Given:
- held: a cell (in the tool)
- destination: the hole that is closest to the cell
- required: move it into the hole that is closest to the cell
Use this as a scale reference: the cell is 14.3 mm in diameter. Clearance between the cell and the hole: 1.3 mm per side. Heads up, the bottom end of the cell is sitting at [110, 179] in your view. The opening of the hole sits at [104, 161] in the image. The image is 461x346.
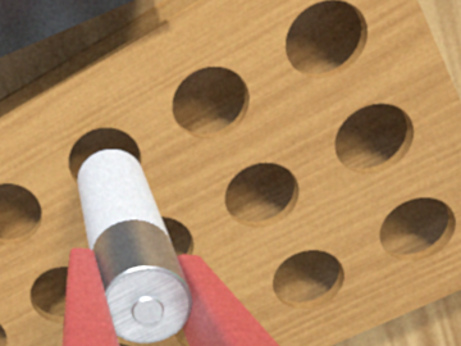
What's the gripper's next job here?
It's lined up and straight, so slide it straight in.
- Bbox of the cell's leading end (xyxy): [77, 149, 142, 208]
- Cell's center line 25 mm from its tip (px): [125, 232]
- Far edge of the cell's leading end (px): [118, 207]
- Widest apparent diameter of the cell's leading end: 66 px
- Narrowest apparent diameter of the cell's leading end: 59 px
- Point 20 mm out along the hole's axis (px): [115, 198]
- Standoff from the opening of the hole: 9.9 mm
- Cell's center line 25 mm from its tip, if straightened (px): [125, 232]
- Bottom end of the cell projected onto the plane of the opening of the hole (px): [105, 162]
